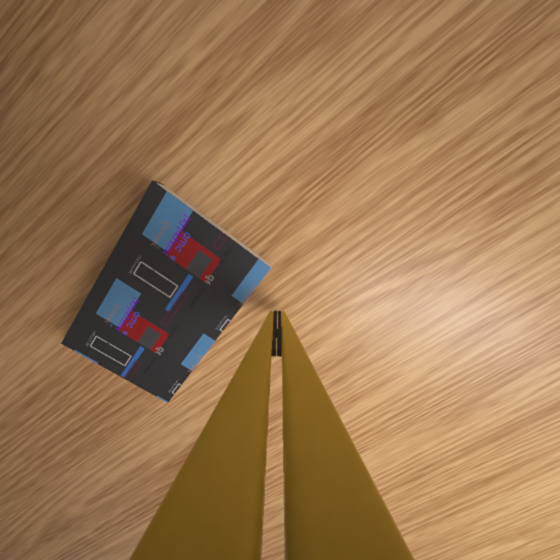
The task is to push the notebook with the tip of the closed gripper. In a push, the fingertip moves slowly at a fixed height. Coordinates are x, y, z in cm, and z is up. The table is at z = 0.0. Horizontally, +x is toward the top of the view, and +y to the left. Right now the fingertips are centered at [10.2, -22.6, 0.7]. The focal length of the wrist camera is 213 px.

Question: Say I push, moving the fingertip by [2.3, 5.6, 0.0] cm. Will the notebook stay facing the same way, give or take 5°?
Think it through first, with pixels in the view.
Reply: The push goes from [277, 313] to [192, 281].
In the view, it goes mostly left.
The center of mass is at [165, 304].
The push's line passes above the center of mass.
Pushing left, above the center of mass, turns it counterclockwise.
Answer: No
